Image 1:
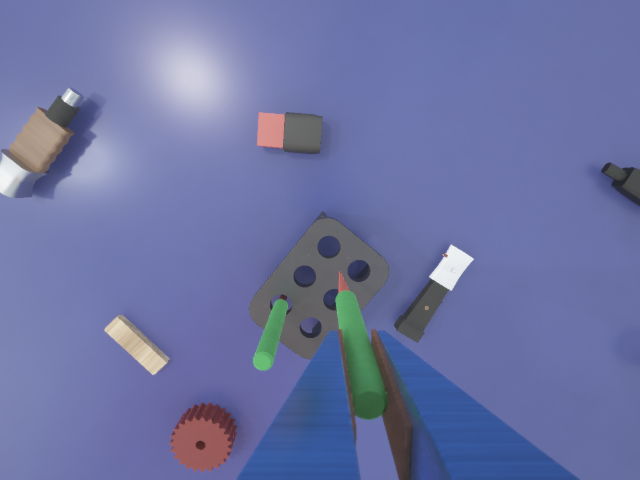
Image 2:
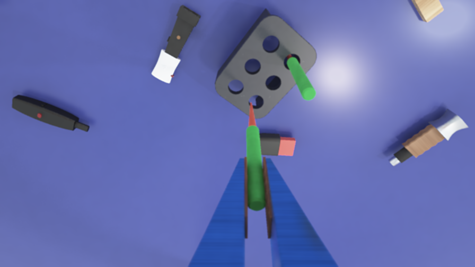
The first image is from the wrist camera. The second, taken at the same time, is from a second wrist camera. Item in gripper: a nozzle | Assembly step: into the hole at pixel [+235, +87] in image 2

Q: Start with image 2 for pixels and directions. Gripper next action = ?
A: Move the nozzle 12.5 mm left and 4.6 mm toward the camera. Then slide it straight in.
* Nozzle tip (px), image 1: (339, 272)
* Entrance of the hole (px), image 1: (358, 270)
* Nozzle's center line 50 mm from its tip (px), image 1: (347, 306)
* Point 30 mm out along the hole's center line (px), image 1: (365, 286)
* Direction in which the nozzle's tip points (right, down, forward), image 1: [0.00, -0.16, 0.99]
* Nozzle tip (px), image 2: (251, 102)
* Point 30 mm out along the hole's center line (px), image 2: (234, 101)
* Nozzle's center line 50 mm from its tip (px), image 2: (252, 136)
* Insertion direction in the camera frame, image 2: [0.02, -0.52, 0.85]
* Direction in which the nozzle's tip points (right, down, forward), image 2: [0.02, -0.52, 0.85]
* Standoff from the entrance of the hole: 21.9 mm
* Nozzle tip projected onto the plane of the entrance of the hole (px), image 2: (250, 92)
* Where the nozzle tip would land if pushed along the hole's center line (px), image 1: (337, 263)
